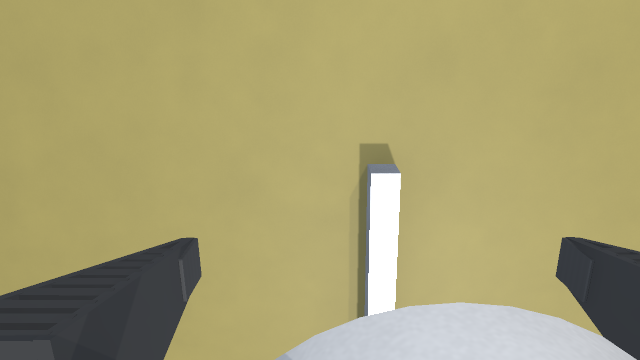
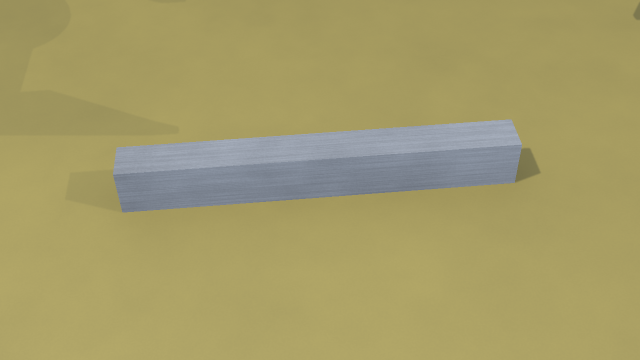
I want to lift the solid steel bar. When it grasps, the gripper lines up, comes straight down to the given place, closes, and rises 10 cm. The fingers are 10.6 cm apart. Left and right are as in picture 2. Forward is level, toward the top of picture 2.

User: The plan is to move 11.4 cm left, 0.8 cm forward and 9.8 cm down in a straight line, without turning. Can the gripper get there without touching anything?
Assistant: Yes
